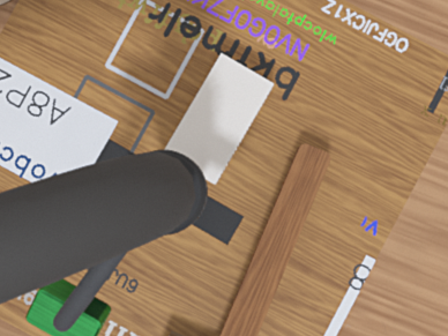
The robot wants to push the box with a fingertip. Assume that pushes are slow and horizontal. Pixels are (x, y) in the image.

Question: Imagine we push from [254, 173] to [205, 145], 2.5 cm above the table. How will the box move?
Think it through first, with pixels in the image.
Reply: In the image, it goes mostly left.
The center of mass is at [218, 120].
The push's line passes below the center of mass.
Pushing left, below the center of mass, turns it clockwise.
Answer: It slides, and turns clockwise by about 30° (seen from above).
